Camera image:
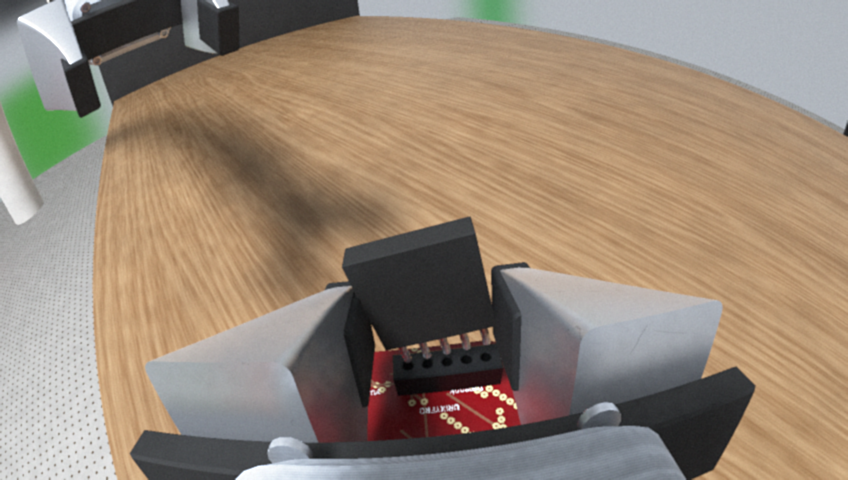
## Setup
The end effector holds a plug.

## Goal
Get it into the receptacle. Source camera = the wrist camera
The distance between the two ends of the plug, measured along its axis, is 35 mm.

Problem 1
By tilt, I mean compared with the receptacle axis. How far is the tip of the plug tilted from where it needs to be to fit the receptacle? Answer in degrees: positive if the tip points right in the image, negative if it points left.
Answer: +10.5°

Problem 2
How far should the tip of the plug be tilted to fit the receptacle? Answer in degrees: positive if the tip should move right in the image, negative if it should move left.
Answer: -10.5°

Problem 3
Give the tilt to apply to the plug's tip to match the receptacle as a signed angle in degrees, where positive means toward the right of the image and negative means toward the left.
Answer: -10.5°

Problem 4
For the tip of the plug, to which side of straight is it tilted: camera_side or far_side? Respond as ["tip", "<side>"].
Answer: ["tip", "camera_side"]
